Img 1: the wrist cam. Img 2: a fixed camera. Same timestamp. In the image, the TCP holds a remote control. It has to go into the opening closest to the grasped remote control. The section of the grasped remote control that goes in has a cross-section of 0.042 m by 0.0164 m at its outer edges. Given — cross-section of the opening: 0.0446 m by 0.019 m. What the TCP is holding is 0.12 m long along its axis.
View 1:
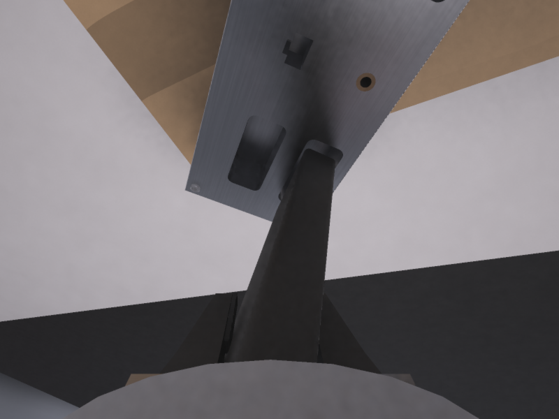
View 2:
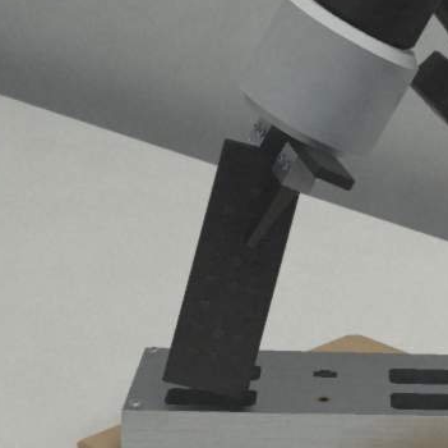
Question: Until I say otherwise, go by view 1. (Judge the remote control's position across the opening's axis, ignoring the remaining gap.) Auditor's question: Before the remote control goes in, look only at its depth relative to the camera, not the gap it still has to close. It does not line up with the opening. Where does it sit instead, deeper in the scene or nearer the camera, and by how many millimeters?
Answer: Deeper in the scene, 3.0 mm
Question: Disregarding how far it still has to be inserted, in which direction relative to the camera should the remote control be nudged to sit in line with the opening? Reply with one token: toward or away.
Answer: toward
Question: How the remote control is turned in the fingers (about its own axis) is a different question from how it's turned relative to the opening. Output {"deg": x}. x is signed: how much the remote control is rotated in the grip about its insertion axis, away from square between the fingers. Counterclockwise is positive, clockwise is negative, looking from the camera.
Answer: {"deg": -21}
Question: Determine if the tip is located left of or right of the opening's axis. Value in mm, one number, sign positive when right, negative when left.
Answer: -1.5
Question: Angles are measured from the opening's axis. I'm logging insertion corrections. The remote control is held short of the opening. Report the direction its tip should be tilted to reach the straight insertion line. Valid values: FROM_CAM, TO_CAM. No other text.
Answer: TO_CAM
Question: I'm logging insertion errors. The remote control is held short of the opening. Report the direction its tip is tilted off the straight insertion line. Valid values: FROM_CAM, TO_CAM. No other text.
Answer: FROM_CAM
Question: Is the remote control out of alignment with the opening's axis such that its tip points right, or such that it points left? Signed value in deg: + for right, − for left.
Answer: +3
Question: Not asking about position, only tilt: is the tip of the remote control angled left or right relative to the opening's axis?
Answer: right
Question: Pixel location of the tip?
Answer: [304, 188]
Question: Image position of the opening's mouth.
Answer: [308, 177]
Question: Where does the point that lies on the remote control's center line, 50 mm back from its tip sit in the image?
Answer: [289, 244]
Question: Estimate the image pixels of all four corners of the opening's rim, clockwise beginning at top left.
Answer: [309, 137], [345, 152], [307, 210], [276, 199]
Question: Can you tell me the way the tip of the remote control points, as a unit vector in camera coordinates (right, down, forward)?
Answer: [0.20, -0.49, 0.85]
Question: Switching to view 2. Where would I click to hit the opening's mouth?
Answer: [211, 397]
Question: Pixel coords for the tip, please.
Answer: [204, 385]
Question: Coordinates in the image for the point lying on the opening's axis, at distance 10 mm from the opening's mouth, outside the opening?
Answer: [211, 378]
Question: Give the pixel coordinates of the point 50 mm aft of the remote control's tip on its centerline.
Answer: [230, 288]
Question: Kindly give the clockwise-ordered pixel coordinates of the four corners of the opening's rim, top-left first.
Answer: [168, 387], [258, 389], [255, 406], [163, 404]
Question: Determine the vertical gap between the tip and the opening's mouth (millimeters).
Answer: 5.6 mm
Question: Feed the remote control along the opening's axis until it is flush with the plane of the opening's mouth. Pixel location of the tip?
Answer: [204, 396]
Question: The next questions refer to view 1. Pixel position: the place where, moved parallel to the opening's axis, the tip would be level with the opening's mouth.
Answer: [305, 181]
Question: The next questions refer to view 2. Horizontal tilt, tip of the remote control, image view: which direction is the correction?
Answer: Right
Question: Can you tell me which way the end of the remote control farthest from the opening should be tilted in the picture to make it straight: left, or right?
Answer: Left
